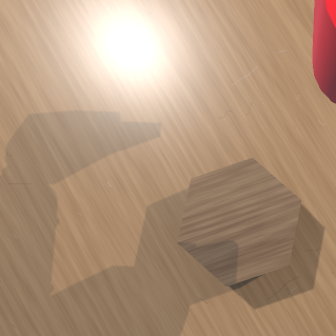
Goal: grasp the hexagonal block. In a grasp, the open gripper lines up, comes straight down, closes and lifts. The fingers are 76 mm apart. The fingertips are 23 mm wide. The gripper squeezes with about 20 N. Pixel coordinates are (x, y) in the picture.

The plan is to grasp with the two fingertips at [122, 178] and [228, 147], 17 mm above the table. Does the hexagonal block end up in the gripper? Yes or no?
No
